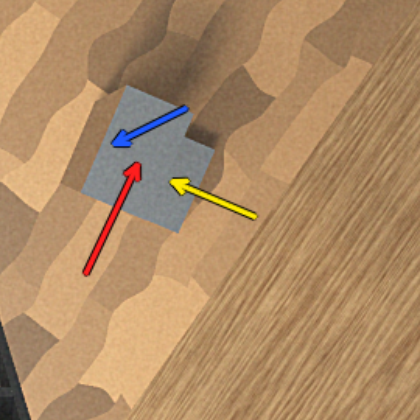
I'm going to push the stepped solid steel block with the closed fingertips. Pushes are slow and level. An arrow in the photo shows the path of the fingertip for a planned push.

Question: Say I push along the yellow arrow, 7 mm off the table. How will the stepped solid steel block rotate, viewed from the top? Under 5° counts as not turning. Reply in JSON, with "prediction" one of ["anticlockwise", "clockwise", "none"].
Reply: {"prediction": "none"}
